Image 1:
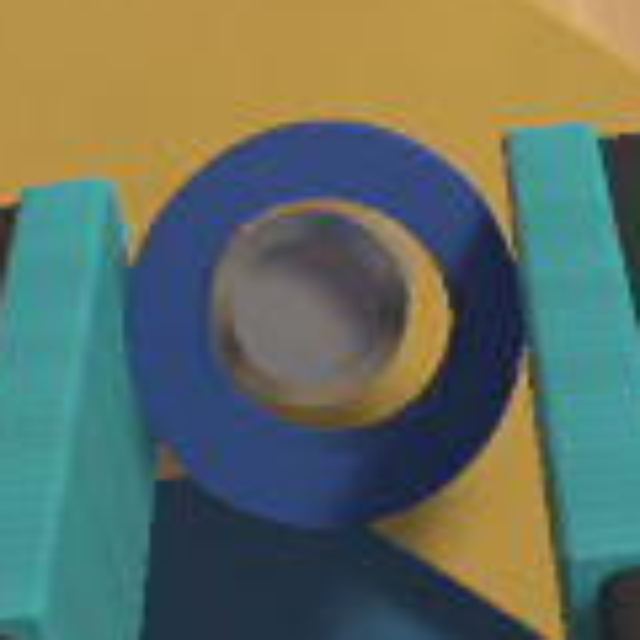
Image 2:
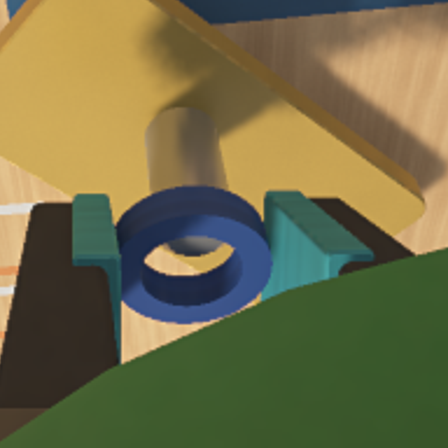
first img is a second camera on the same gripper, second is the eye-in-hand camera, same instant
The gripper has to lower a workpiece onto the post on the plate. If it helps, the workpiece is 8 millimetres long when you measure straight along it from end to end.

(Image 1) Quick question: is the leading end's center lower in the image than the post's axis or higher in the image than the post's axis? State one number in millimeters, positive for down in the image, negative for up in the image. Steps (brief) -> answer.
Leading end at (328, 309), post at (307, 312)
Gap along the axis ≈ 1.4 mm
Pushed straight on, it lands at (329, 306)
Its miss has a component of 6.5 px up in the image
Scale that way ≈ 12.87 px/mm
Offset = 6.5 / 12.87 = 0.5 mm
So: -0.5
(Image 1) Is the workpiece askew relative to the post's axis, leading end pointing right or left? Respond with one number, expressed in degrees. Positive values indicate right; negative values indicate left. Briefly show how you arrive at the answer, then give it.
Leading end at (328, 309)
10 mm back along its center line: (320, 332)
If it were straight, that would be at (320, 332)
The difference has a component of 0.2 px right
At about 13.9 px/mm, that's 0.2 / 13.9 = 0.0 mm
Its tail end leans asin(0.0 / 10) = 0° that way
So: 0
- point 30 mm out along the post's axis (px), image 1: (272, 394)
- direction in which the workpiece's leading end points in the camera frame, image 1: [0.05, -0.02, 1.00]
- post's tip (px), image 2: (195, 235)
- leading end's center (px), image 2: (186, 242)
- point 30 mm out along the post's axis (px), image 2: (215, 362)
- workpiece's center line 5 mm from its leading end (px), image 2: (189, 261)
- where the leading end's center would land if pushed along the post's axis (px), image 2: (186, 236)
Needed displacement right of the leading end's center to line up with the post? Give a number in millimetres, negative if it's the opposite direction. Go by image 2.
1.8
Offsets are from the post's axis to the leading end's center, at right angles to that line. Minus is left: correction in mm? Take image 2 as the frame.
1.8 mm
